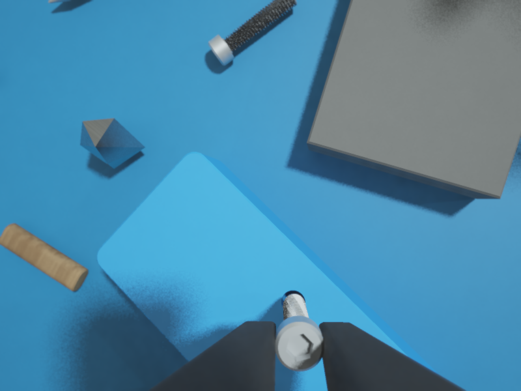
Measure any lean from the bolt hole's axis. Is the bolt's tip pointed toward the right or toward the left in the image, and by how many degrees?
Toward the left, 6°

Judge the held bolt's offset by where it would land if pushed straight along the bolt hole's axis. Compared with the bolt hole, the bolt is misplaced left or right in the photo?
Right

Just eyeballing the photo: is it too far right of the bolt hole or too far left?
It's too far right.

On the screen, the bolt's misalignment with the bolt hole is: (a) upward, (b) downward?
(a) upward
